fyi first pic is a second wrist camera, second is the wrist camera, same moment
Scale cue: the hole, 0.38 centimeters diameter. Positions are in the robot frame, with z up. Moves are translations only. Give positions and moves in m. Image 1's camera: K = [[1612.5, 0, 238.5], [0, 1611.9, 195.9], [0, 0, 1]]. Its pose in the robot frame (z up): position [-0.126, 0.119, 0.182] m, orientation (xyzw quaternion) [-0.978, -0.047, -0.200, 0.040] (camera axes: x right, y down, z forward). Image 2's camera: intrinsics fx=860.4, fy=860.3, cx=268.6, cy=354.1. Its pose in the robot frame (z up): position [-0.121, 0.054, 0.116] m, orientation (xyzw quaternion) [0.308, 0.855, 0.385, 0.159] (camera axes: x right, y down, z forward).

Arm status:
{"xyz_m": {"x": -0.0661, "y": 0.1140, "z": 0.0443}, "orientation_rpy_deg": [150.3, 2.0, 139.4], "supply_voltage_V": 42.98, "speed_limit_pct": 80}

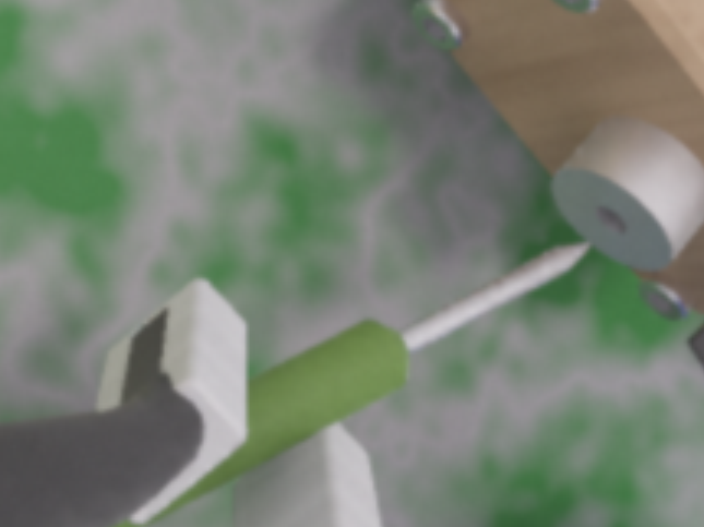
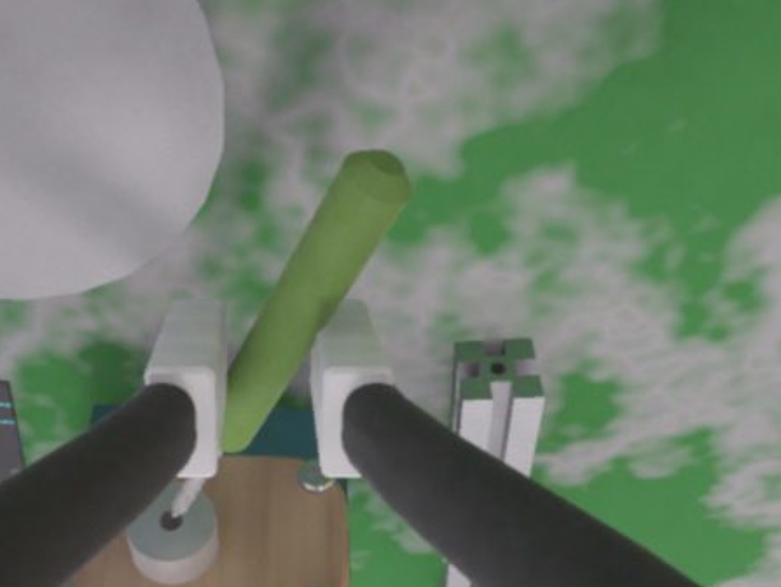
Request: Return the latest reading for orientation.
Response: [150.3, 2.0, 139.4]
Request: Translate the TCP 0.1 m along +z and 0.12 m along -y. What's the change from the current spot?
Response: {"x": 0.0000, "y": -0.1200, "z": 0.1000}
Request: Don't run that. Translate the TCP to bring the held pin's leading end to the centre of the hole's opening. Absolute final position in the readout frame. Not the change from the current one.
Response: {"x": -0.0622, "y": 0.1169, "z": 0.0423}
